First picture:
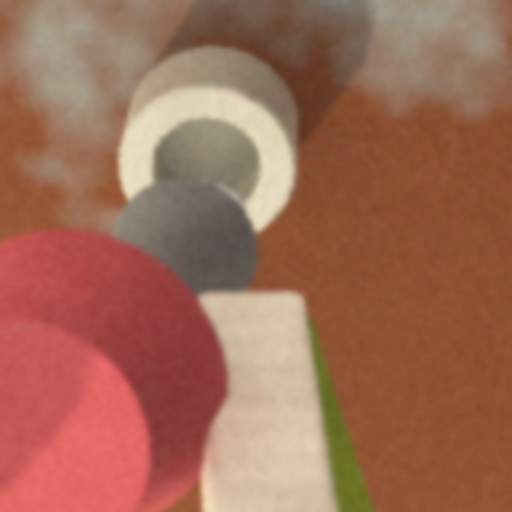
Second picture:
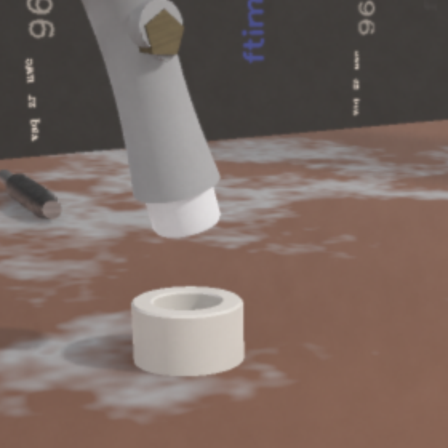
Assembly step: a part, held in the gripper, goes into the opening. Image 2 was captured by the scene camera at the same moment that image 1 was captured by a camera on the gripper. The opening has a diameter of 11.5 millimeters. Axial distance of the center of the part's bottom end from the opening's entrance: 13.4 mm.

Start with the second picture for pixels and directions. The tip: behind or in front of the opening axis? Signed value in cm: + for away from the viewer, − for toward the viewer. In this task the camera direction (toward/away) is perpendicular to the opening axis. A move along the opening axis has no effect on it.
0.01
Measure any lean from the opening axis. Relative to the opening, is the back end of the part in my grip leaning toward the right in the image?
No
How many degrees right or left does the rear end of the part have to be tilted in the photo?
12° right.
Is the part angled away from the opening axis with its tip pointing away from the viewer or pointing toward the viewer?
Away
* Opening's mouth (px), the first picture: [206, 168]
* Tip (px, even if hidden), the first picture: [199, 233]
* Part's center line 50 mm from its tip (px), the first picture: [59, 399]
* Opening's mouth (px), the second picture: [187, 300]
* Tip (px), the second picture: [187, 223]
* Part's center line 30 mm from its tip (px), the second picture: [138, 46]
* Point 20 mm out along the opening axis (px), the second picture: [183, 184]
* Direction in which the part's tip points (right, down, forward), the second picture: [0.13, 0.84, 0.52]
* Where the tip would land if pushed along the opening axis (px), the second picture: [190, 300]
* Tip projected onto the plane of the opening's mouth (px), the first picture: [207, 172]
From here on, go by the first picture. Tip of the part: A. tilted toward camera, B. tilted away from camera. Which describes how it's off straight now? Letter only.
B
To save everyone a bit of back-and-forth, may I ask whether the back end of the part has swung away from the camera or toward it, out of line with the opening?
Toward
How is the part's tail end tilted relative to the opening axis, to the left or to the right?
Left
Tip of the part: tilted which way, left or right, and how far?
10° to the right
